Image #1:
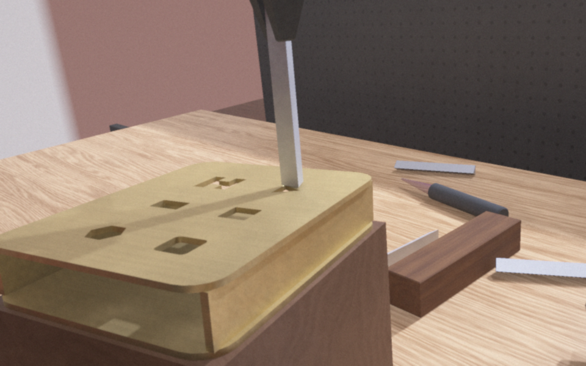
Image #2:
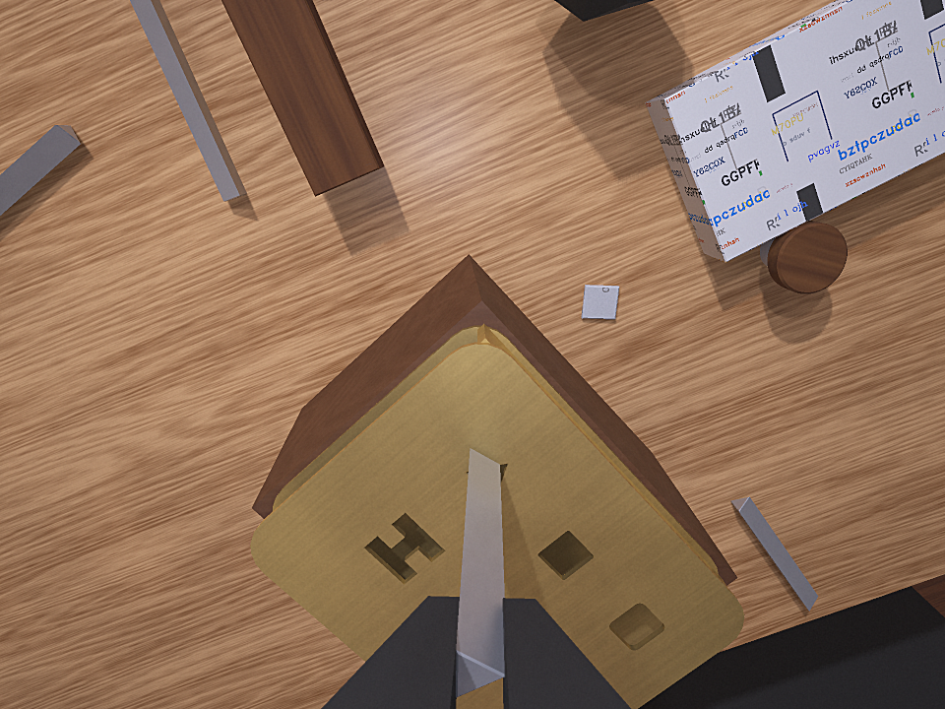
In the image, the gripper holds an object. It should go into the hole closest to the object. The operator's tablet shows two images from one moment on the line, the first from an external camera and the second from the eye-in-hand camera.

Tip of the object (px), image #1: [294, 185]
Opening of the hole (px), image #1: [285, 189]
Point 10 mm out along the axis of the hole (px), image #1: [283, 166]
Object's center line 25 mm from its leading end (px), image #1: [289, 129]
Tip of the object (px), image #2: [479, 463]
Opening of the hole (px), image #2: [489, 479]
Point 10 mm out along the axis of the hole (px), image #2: [490, 495]
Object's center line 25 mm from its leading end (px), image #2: [478, 507]
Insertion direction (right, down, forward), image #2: [0.00, -0.27, 0.96]
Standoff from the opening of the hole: 0.3 mm
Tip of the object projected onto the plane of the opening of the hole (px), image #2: [479, 463]
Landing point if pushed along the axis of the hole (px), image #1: [294, 185]

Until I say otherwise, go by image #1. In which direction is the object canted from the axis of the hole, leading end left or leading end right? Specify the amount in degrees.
2 deg right

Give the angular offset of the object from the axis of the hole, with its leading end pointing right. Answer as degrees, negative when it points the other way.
2

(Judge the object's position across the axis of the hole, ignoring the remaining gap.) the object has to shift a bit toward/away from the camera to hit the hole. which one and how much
toward, 4.3 mm

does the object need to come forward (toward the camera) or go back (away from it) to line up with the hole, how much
forward, 4.3 mm

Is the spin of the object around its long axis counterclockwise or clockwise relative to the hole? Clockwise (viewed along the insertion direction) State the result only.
Clockwise

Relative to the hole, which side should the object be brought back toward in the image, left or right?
Left

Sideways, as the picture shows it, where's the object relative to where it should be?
Too far right
